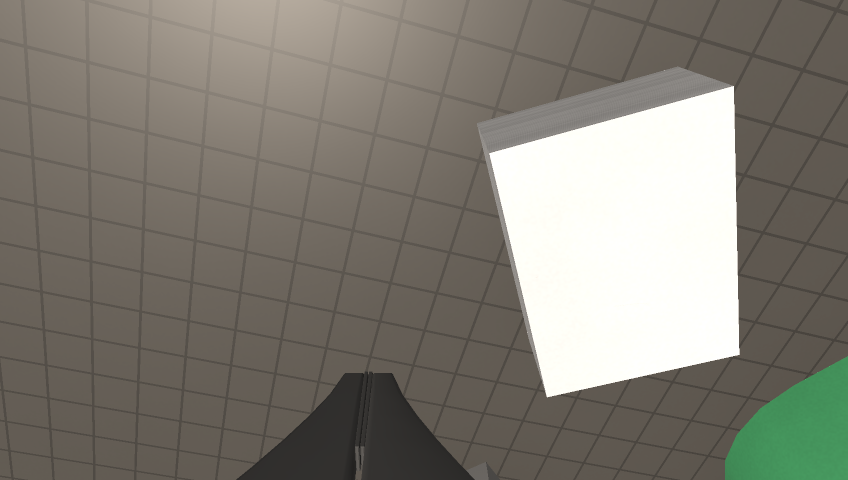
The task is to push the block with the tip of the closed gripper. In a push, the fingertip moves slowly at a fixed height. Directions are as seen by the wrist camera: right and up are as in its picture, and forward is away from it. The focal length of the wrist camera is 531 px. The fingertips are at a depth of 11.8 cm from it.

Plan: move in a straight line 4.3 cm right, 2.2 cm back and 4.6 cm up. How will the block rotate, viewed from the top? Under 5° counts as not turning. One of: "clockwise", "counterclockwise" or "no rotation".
clockwise

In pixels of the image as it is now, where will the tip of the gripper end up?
[594, 156]
